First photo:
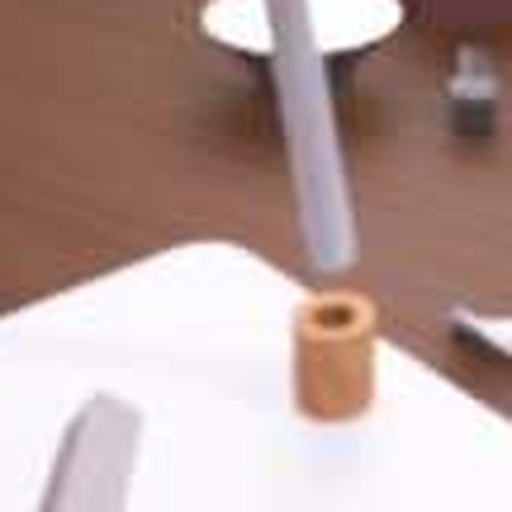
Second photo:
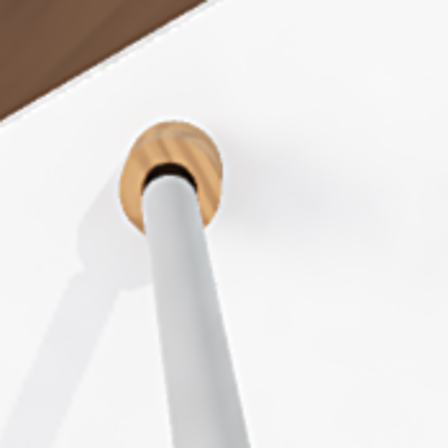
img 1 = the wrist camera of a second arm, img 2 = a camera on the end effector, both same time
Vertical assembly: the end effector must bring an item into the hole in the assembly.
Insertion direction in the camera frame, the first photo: [0.01, 0.93, 0.37]
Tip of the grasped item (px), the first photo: [334, 257]
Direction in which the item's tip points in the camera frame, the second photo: [-0.10, -0.55, 0.83]
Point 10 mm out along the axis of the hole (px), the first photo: [330, 262]
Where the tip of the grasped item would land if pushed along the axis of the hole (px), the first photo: [335, 316]
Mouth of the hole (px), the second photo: [169, 190]
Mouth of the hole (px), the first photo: [332, 315]
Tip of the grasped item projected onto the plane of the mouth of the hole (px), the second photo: [173, 187]
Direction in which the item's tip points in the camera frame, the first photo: [0.13, 0.87, 0.48]
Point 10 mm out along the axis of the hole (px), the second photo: [166, 205]

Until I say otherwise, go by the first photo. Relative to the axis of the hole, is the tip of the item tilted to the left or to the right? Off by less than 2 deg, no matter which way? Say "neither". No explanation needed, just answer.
Right

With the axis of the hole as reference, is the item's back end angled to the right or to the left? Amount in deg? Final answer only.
Left, 7 deg
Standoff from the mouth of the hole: 11.1 mm

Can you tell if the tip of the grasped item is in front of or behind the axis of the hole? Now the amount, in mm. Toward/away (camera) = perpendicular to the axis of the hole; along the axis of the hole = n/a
In front, 0.4 mm

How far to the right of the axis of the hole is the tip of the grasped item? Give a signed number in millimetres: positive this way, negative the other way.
0.6

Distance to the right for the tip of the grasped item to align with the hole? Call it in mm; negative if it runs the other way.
-0.6

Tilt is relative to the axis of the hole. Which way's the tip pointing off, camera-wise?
Away from the camera.

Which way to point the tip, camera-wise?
Toward the camera.
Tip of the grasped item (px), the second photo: [169, 203]
